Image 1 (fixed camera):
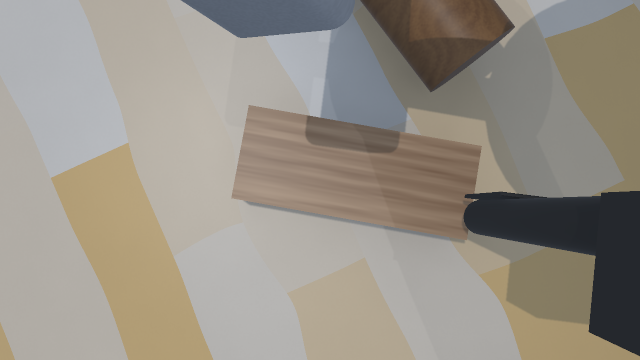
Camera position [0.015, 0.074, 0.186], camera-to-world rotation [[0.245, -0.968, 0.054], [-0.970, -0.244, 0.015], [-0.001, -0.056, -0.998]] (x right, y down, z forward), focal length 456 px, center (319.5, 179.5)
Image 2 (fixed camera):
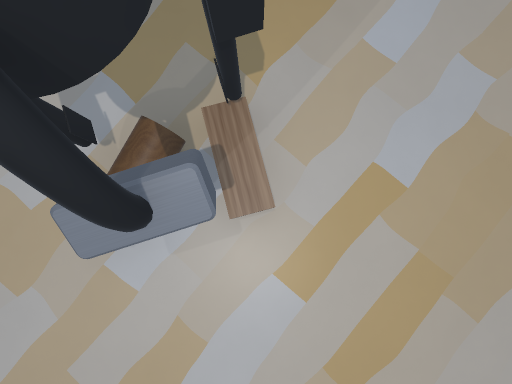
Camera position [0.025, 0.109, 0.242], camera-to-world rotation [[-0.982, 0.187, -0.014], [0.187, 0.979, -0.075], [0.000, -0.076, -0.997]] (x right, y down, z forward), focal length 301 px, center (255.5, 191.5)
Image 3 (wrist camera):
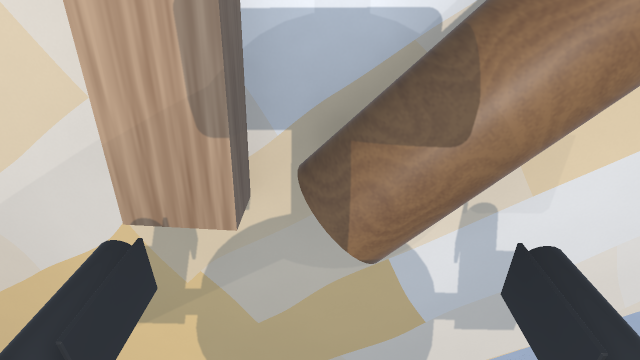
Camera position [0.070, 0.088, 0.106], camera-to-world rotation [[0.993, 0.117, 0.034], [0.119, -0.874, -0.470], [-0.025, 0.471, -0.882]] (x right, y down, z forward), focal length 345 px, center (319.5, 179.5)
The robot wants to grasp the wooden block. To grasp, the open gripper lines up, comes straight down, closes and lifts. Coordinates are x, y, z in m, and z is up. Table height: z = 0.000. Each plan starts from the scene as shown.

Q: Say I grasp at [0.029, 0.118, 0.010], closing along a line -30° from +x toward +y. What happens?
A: A finger catches its edge, and pushes it aside.

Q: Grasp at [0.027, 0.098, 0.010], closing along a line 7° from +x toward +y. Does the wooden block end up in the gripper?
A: Yes.

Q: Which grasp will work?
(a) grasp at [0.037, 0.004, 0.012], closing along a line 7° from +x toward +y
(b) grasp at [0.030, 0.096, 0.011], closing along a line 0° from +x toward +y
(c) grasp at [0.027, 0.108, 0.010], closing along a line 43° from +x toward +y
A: (b)

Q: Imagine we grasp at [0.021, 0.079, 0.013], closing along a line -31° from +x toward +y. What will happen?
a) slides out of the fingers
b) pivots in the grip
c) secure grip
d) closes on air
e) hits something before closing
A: e
